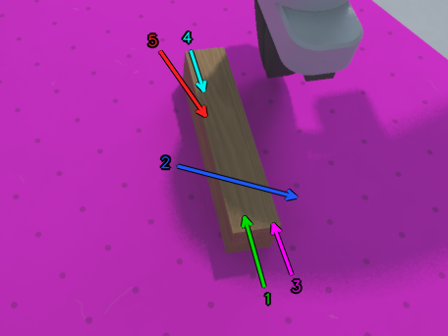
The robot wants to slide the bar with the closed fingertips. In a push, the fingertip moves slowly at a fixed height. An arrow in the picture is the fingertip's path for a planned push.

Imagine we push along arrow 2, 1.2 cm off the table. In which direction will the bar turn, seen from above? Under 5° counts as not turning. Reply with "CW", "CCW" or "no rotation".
CCW
